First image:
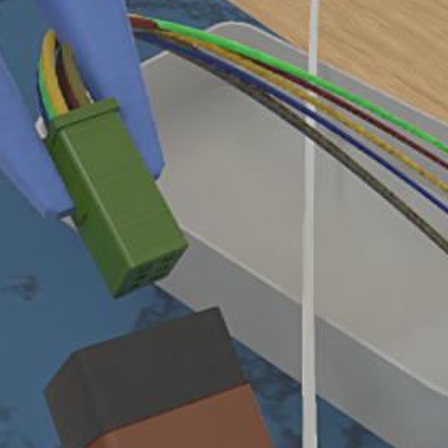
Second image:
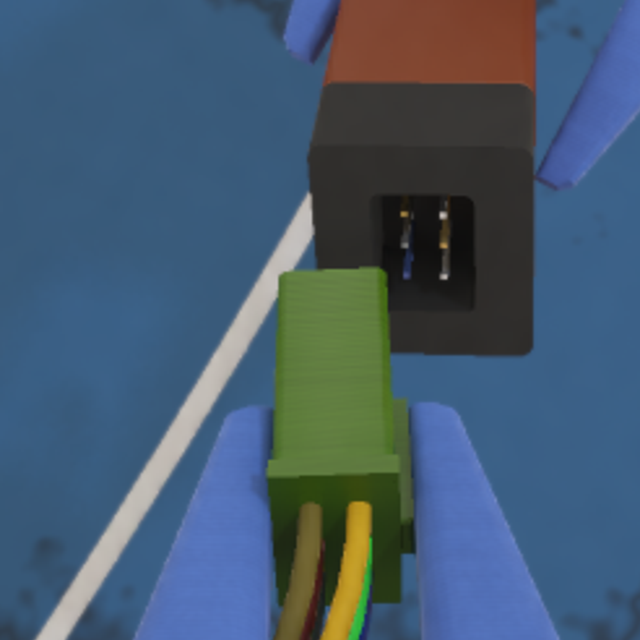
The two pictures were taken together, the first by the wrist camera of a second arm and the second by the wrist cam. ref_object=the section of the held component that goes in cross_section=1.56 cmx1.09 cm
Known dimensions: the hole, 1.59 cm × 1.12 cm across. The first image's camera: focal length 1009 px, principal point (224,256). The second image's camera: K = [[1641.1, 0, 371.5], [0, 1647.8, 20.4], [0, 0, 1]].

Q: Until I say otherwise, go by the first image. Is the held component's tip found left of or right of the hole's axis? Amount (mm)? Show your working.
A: Tip at (150,273), hole at (127,350)
Gap along the axis ≈ 11.0 mm
Pushed straight in, it lands at (174,336)
Its miss has a component of 49.4 px right
Scale that way ≈ 6.35 px/mm
Offset = 49.4 / 6.35 = 7.8 mm
So: 7.8 mm right
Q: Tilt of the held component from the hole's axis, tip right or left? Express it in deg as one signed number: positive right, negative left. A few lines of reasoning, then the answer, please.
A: Tip at (150,273)
20 mm back along its center line: (95,169)
If it were straight, that would be at (109,163)
The difference has a component of 14.7 px left
At about 6.02 px/mm, that's 14.7 / 6.02 = 2.4 mm
Its tail end leans asin(2.4 / 20) = 7° that way, so its tip points right
So: 7
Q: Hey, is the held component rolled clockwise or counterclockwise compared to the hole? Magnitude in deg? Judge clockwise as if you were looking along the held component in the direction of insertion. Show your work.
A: Across its tip, its midline runs from (121,286) to (179,261)
Matched to the hole, that would run from (121,285) to (179,261)
So it's rolled about 1° clockwise
So: 1 degree clockwise
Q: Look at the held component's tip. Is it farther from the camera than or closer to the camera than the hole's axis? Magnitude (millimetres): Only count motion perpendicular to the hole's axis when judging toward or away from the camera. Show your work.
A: The first image: tip at (150,273), hole at (127,350)
The second image: tip at (334,325), hole at (423,254)
Let g be the gap along the axis, d the offset away from the first image's camera, and s the offset to the right in the first image
s ≈ 7.8 mm
In the first image it looks 10.4 mm out along the axis: 0.99 g - 0.15 d = 10.4
In the second image it looks 8.1 mm out along the axis: 0.62 g + 0.76 d - 0.17 s = 8.1
Solving: g = 11.0 mm, d = 3.4 mm
So: 3.4 mm farther
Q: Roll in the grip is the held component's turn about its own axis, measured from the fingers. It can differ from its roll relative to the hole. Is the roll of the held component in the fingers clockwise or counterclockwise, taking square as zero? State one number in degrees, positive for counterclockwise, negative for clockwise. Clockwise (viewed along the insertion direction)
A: 1
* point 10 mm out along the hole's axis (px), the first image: (105,292)
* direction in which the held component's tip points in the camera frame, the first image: [0.47, 0.86, -0.19]
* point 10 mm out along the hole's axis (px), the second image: (417,315)
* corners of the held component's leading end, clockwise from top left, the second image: (277,269), (386,265), (389,378), (285,382)
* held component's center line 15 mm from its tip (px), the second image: (335,434)
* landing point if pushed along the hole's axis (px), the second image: (345,257)
